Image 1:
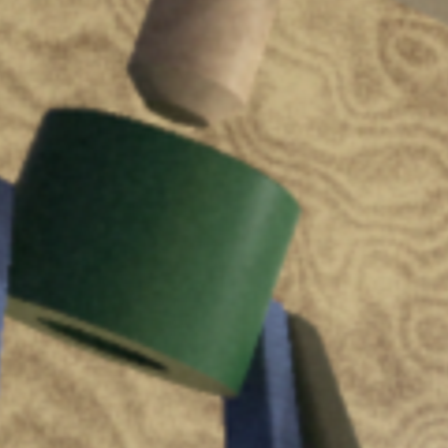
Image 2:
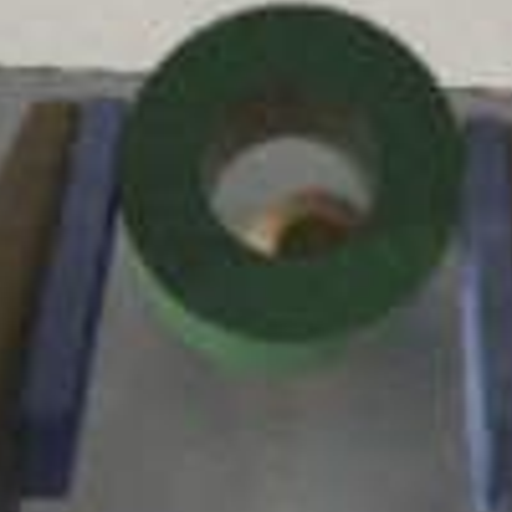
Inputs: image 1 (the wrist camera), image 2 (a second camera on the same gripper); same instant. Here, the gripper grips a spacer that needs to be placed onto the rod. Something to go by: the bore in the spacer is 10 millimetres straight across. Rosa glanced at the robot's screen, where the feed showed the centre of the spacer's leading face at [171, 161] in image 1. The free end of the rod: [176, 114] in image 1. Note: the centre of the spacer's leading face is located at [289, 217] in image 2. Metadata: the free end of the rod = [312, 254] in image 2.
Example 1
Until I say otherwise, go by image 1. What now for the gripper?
Swing the spacer's tail end 2° to the near side, pivoting on its leading end. Move the spacer 1 mm left and 2 mm to the near side. Then push it straight on.
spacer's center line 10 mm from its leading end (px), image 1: [122, 293]
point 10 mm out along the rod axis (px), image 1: [131, 247]
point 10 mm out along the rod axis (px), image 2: [311, 231]
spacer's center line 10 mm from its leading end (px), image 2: [291, 182]
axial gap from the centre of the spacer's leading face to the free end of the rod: 3 mm
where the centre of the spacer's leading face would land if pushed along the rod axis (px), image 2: [290, 223]
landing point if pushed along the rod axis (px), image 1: [183, 125]
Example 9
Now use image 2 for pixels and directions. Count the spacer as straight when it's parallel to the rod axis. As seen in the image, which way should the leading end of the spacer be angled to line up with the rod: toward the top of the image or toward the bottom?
top
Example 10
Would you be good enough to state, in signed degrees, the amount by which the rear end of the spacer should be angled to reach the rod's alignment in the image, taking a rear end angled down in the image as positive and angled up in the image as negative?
+3°
